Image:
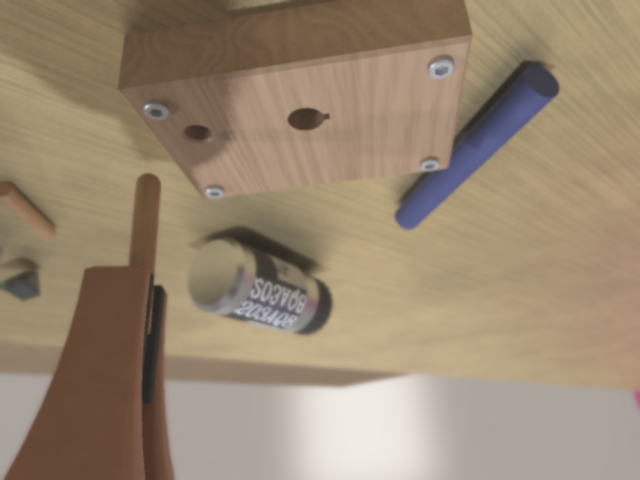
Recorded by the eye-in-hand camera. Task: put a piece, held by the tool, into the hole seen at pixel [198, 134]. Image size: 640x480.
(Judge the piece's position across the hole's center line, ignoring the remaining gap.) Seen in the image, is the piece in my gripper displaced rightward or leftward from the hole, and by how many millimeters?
Leftward, 9.5 mm
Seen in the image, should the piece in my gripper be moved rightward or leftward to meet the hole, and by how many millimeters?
Rightward, 9.5 mm
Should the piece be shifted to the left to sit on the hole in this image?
No
